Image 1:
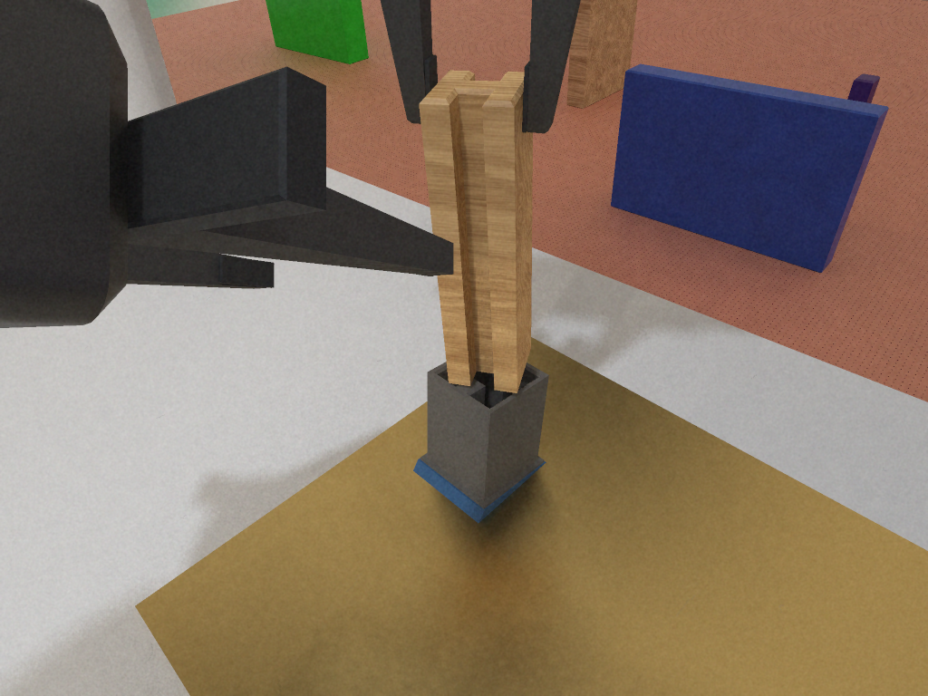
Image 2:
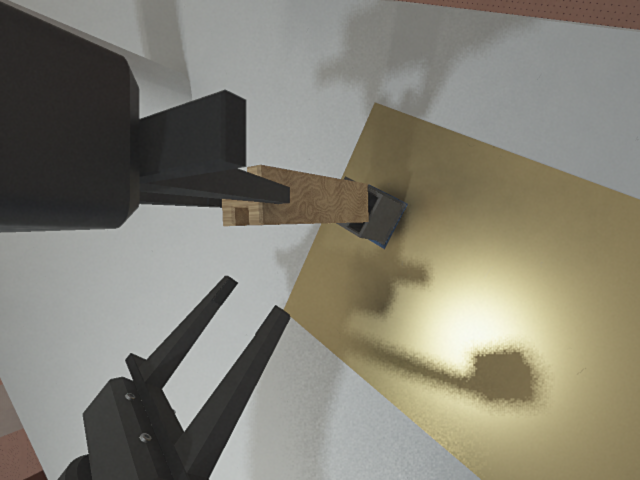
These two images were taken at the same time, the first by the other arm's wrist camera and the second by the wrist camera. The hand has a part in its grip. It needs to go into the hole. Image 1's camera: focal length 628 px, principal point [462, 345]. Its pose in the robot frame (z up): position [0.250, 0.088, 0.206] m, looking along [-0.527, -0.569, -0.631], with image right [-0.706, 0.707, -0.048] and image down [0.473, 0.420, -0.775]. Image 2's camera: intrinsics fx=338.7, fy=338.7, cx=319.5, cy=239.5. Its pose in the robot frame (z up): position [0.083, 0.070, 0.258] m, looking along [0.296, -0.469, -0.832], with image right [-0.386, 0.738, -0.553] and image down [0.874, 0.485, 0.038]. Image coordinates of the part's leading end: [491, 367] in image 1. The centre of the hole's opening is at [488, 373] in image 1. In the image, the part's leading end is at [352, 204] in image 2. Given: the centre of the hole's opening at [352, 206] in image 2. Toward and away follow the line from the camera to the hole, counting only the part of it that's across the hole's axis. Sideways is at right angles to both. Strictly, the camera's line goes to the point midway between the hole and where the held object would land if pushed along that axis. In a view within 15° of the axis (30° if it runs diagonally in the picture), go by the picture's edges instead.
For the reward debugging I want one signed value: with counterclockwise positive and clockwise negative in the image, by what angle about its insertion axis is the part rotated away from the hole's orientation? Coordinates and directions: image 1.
29°
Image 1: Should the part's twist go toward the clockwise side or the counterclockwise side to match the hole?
clockwise
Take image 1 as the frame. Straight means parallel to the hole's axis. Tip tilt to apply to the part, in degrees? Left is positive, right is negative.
+5°
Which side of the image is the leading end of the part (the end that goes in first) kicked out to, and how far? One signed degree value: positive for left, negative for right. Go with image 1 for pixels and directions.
-5°
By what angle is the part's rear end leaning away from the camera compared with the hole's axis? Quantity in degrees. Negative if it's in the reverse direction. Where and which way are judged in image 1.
-6
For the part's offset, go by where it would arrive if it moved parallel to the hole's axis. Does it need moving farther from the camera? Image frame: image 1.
No.
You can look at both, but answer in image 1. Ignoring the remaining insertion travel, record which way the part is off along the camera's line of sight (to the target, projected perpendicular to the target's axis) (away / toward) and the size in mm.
Away, 1 mm
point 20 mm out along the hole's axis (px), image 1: [491, 329]
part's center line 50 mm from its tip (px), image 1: [485, 253]
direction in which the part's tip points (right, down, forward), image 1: [0.06, 0.76, 0.64]
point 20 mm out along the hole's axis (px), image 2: [339, 201]
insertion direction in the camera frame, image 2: [0.51, 0.06, 0.86]
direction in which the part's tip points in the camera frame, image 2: [0.56, -0.06, 0.83]
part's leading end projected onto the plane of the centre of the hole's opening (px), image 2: [353, 204]
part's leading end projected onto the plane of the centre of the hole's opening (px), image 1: [490, 372]
